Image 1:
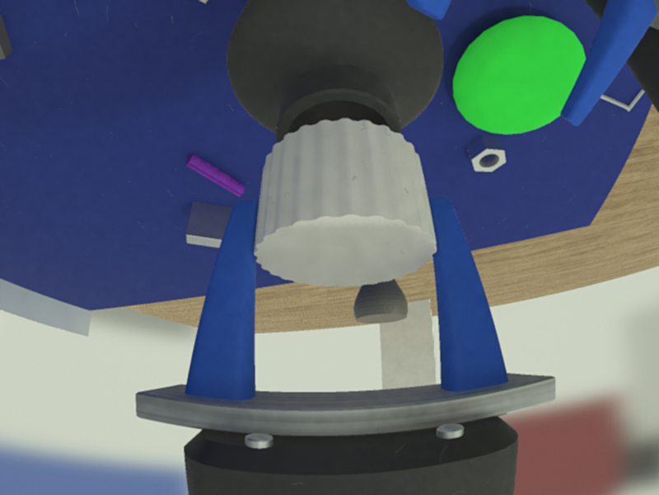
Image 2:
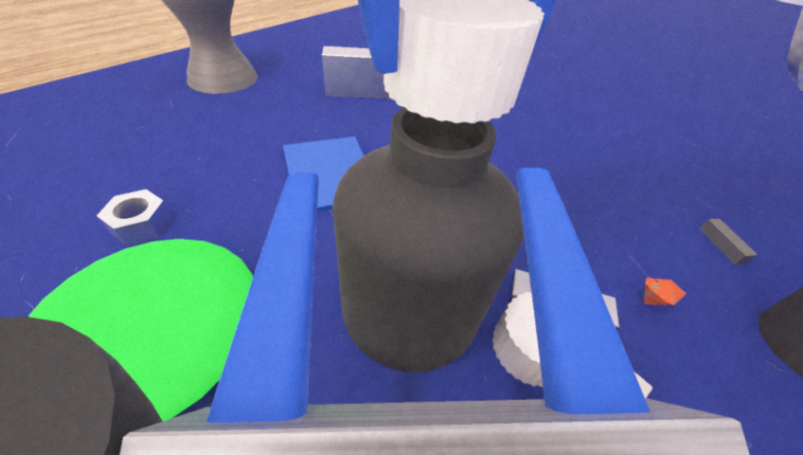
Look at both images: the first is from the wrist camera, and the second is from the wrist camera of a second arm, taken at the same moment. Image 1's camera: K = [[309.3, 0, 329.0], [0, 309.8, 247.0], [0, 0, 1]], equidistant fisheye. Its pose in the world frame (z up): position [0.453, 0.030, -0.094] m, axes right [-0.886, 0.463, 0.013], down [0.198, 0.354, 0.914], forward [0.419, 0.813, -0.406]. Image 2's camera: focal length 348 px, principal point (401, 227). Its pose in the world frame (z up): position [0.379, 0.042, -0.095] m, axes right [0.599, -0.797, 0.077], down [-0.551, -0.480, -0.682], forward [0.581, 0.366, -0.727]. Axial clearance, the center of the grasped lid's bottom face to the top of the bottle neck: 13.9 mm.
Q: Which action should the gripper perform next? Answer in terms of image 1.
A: It's lined up and straight, so push it straight on.
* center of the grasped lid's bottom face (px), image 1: (342, 176)
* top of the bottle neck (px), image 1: (339, 140)
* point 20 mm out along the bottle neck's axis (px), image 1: (341, 194)
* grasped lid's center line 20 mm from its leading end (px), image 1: (345, 241)
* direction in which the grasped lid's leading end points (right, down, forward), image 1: [-0.01, -0.91, 0.41]
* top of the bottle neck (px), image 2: (444, 125)
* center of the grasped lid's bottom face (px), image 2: (449, 88)
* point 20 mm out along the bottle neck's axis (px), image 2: (454, 69)
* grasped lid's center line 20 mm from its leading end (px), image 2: (461, 21)
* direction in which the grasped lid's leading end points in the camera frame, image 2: [-0.08, 0.68, 0.73]
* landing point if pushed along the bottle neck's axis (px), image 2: (442, 125)
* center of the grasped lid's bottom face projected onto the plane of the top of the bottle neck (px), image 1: (340, 140)
